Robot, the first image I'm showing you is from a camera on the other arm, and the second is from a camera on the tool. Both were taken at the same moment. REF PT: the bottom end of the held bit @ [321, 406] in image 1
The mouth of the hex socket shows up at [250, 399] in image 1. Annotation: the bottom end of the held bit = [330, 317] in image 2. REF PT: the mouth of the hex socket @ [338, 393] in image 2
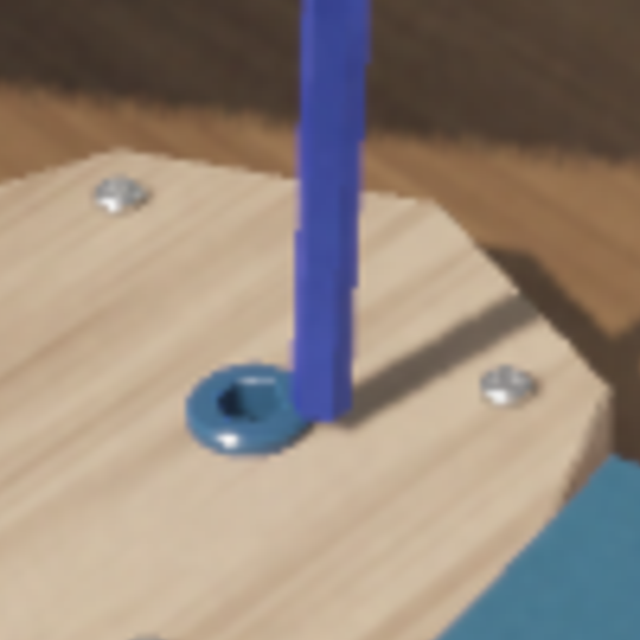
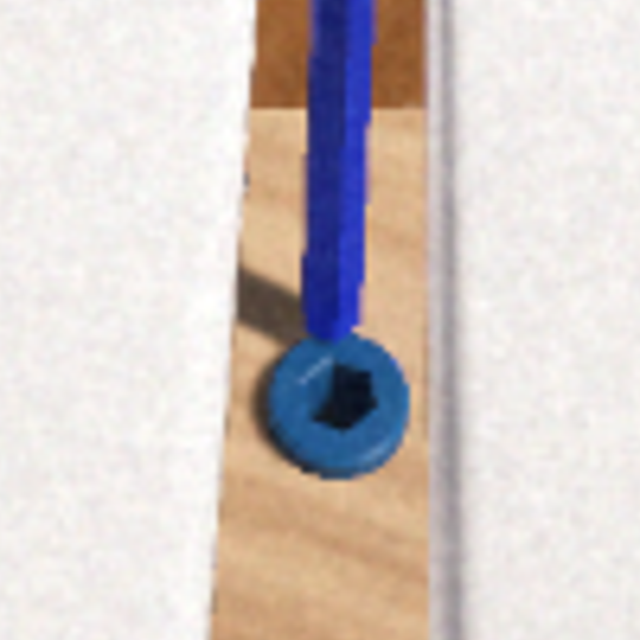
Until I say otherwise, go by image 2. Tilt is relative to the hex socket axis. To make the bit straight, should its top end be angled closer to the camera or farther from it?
It should be angled closer to the camera.
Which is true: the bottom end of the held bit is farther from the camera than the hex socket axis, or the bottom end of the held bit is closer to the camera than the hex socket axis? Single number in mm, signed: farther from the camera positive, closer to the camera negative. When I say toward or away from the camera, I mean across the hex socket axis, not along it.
5
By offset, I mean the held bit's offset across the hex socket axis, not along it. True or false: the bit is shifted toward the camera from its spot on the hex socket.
False
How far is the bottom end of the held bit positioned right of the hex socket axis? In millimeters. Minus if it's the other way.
-1
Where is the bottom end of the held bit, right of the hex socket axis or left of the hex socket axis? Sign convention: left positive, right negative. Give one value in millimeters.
1
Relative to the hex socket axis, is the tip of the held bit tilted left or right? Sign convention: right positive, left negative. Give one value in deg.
1
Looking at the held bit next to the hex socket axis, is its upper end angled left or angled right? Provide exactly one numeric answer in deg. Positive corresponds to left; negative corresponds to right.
1
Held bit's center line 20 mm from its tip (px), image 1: [329, 178]
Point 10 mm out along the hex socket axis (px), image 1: [244, 287]
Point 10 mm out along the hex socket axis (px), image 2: [344, 281]
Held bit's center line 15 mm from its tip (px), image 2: [337, 140]
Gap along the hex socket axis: 0 mm
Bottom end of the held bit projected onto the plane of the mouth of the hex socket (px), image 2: [330, 320]
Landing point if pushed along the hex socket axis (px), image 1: [321, 409]
